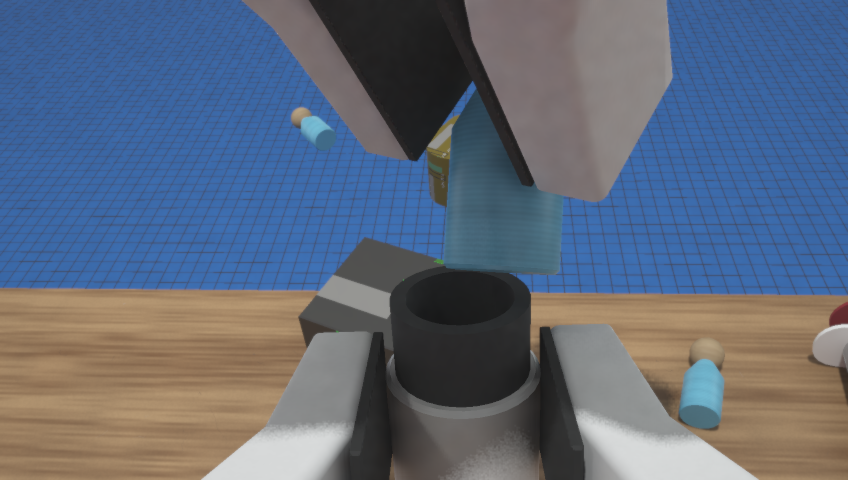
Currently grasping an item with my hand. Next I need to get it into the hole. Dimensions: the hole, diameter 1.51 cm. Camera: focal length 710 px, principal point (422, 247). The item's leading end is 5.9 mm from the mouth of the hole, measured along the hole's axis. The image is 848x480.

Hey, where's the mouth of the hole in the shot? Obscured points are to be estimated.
(459, 296)
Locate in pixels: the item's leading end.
(500, 271)
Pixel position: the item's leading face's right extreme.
(555, 274)
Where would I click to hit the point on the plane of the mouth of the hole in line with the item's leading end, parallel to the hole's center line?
(501, 311)
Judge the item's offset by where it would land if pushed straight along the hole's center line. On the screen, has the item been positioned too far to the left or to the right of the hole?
It has been positioned too far to the right.
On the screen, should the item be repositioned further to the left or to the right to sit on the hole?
It should be repositioned further to the left.
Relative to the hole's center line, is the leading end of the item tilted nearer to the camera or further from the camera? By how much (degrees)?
Nearer, 29°
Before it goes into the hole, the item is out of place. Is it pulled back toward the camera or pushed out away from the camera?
Pulled back
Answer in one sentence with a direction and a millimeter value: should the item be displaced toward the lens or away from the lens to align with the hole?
It should be displaced 4.1 mm away from the lens.
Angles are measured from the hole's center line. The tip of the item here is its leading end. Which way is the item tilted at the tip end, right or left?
Left
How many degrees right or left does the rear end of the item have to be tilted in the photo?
5° left.
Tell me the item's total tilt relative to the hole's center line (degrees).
29°
